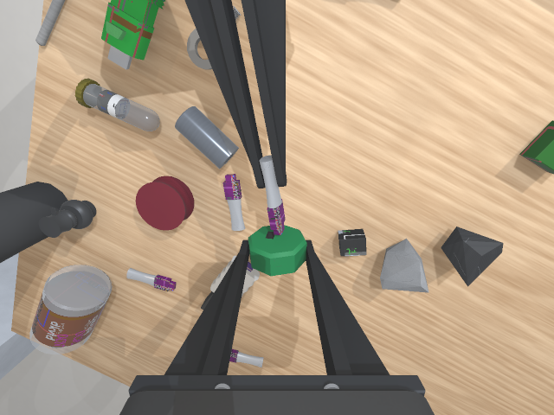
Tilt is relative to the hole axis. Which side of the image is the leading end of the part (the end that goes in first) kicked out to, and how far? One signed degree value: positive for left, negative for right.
-7°
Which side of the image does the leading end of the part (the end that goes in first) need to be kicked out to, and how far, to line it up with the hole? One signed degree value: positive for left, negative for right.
7°
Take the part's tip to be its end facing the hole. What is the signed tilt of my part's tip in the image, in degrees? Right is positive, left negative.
7°
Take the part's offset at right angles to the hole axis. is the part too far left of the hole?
no
